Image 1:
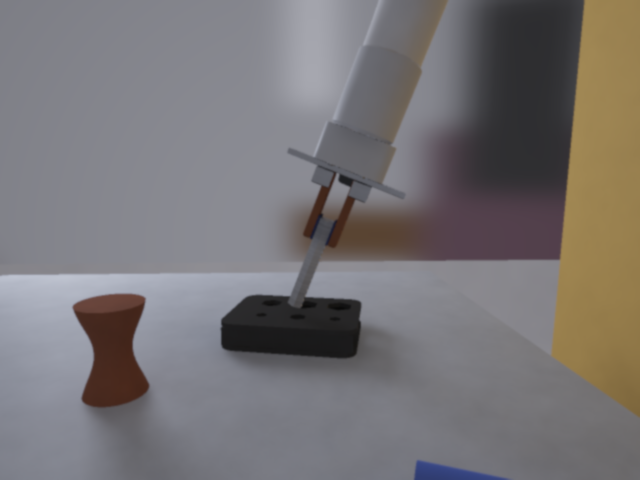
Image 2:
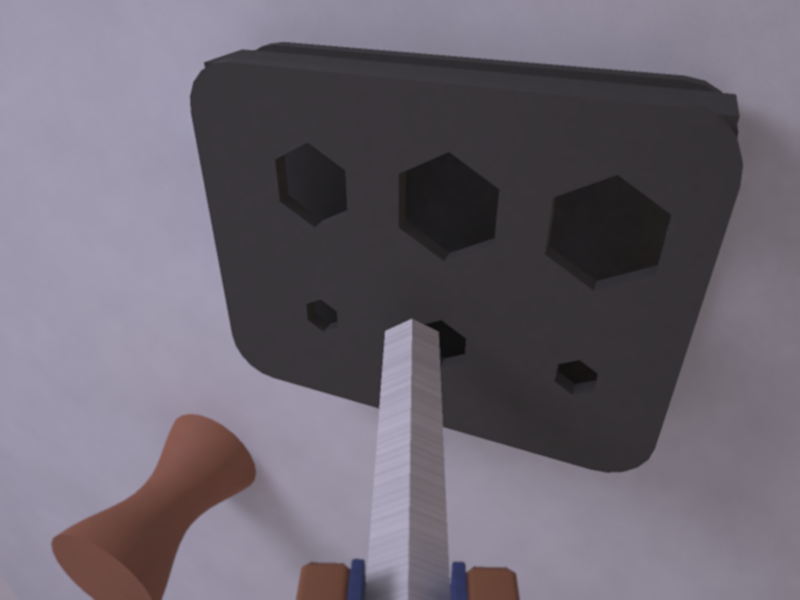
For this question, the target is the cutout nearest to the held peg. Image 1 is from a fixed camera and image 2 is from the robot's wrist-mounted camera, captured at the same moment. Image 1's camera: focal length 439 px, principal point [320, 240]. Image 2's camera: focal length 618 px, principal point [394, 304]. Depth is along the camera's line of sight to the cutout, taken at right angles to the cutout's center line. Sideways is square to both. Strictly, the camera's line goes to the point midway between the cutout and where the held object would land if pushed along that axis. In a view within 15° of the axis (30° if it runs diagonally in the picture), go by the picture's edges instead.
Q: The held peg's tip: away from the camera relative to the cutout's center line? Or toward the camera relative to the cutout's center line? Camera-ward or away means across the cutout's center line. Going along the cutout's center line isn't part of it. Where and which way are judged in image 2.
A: toward
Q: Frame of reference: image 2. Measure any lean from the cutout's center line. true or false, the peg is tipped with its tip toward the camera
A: false
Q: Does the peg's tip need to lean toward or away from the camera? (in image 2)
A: It needs to lean toward the camera.
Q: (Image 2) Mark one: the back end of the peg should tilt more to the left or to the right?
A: left
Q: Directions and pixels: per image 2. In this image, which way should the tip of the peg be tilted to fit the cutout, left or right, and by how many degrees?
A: Right, 19.0 degrees
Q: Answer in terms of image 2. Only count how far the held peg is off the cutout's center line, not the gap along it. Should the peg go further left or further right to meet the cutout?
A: right
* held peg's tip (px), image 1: [294, 305]
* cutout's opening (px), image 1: [297, 316]
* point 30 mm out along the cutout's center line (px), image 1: [297, 289]
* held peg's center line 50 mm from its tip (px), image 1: [310, 263]
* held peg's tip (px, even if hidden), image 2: [411, 341]
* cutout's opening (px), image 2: [440, 344]
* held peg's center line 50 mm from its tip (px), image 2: [409, 482]
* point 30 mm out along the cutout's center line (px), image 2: [402, 409]
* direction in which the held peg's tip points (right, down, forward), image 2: [0.03, -0.55, 0.83]
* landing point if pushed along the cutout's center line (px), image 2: [424, 321]
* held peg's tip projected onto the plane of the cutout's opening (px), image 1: [294, 314]
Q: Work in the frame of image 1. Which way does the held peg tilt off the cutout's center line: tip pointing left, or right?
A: left
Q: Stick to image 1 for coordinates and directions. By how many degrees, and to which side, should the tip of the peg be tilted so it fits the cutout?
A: 20.4° to the right
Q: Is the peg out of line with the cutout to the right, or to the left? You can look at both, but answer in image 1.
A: left
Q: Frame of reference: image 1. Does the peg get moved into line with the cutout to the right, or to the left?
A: right
